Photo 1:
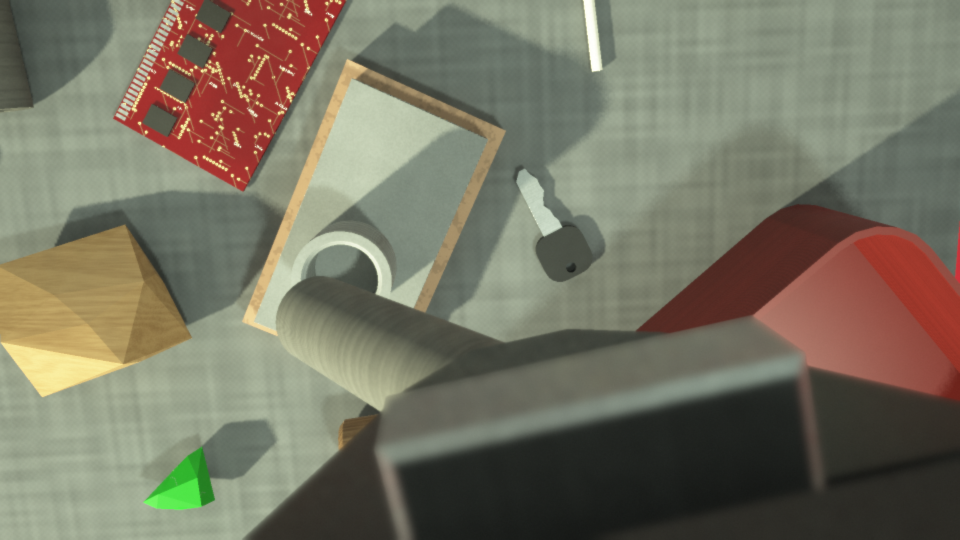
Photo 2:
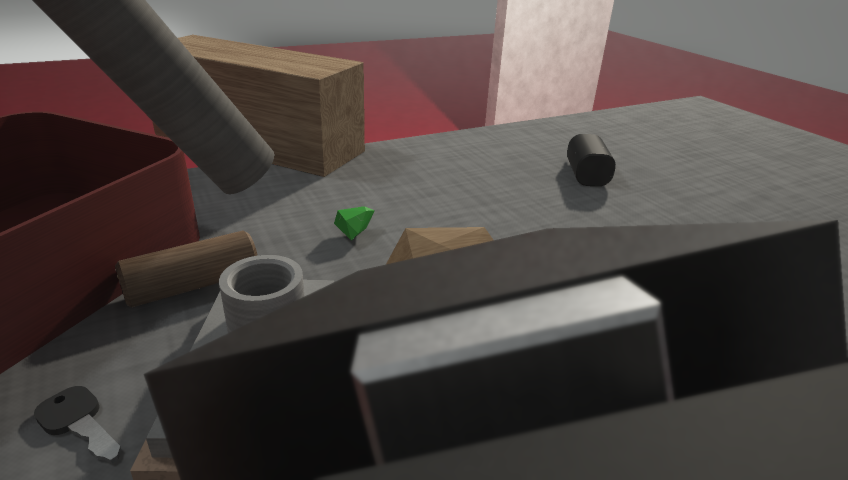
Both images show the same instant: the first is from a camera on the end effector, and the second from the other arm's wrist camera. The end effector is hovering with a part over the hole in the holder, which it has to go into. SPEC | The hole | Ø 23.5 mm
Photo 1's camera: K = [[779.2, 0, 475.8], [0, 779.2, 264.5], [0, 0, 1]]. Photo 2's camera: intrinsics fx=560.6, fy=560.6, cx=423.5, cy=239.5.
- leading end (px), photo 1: (317, 318)
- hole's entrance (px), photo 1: (341, 280)
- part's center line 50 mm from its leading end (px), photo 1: (409, 364)
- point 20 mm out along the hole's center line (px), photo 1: (332, 295)
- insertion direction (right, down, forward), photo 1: [-0.03, -0.20, 0.98]
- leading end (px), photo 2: (247, 170)
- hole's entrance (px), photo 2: (261, 276)
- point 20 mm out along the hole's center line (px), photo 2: (255, 233)
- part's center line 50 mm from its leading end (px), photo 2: (141, 54)
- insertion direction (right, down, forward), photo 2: [-0.04, 0.86, 0.51]
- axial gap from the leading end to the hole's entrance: 46 mm
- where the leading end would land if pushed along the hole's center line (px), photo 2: (261, 276)
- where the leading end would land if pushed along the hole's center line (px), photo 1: (341, 280)

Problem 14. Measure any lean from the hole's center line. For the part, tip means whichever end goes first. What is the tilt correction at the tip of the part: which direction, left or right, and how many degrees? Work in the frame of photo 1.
Right, 32°

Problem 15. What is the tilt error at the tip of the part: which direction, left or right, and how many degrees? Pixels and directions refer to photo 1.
Left, 32°

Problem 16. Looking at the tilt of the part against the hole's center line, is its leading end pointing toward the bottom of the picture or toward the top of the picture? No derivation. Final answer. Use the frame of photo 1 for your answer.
down

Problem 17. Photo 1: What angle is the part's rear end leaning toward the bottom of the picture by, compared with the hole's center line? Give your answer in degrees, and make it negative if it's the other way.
-2
